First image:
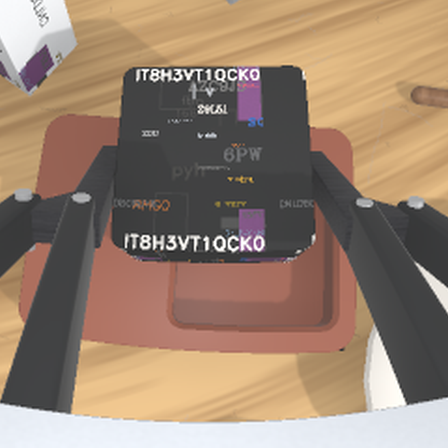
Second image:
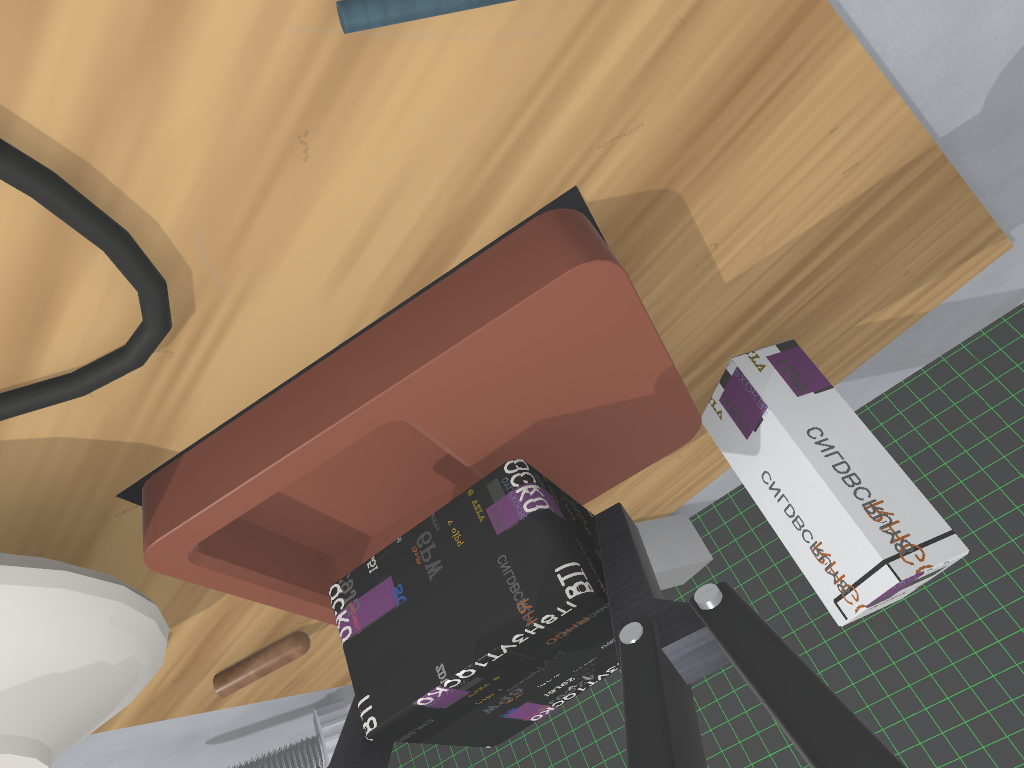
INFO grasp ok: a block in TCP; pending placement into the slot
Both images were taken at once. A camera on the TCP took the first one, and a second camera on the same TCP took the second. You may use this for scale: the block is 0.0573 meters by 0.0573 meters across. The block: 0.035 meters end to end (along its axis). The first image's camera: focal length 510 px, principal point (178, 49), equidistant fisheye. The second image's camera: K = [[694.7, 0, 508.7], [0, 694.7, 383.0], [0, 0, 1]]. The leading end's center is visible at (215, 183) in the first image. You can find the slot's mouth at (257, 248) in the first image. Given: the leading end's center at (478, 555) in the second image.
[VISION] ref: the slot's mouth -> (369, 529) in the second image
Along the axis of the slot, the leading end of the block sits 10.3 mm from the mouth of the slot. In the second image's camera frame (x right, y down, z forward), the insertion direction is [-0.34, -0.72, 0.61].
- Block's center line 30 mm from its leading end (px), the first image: (214, 158)
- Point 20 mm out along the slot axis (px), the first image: (264, 240)
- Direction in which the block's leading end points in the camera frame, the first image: [0.08, 0.49, 0.87]
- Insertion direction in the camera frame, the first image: [0.03, 0.49, 0.87]
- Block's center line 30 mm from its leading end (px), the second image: (524, 662)
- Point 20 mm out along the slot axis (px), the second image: (388, 602)
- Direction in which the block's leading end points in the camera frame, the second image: [-0.38, -0.69, 0.62]
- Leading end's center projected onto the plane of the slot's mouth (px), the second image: (466, 521)
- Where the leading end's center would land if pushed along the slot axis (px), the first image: (213, 189)
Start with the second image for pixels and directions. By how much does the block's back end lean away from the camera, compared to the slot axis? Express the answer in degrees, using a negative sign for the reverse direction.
-1
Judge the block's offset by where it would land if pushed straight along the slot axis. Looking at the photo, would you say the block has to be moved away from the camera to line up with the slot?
No
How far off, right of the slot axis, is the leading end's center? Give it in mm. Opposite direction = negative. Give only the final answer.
24
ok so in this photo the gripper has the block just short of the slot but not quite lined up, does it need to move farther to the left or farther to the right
farther to the left
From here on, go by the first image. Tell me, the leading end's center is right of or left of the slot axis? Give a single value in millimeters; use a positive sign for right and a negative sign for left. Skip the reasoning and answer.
-15
